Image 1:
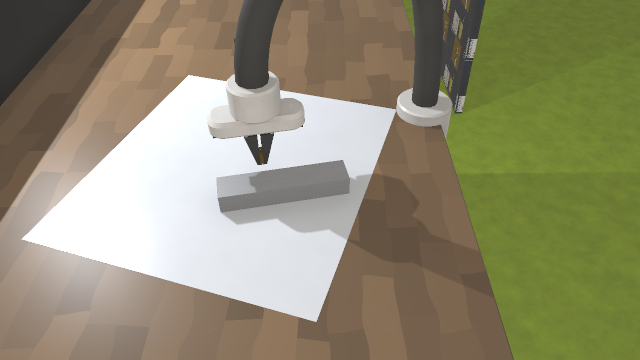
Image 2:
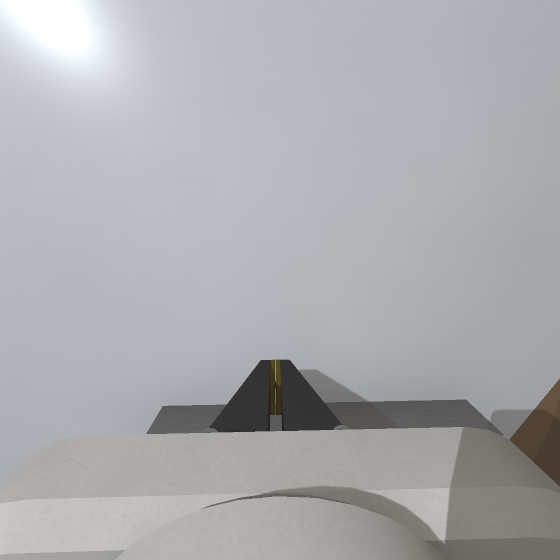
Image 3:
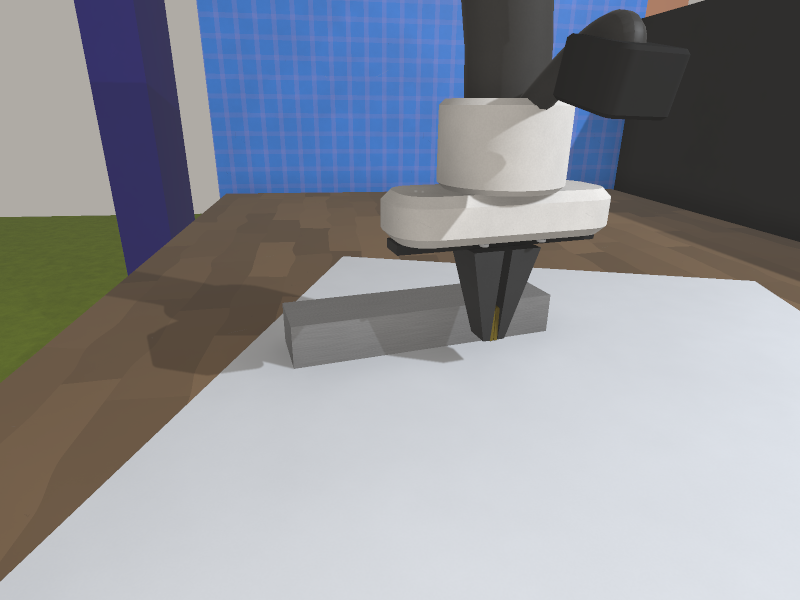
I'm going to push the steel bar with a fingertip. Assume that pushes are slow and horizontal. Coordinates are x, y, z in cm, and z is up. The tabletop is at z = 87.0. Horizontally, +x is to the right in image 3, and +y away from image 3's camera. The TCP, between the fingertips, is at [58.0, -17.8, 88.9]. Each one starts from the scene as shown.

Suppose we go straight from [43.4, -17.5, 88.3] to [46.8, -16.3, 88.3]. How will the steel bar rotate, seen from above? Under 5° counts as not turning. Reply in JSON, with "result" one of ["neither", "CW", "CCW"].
{"result": "neither"}

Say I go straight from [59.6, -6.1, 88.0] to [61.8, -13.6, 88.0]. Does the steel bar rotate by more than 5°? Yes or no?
Yes

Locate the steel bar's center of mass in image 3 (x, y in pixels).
[419, 317]
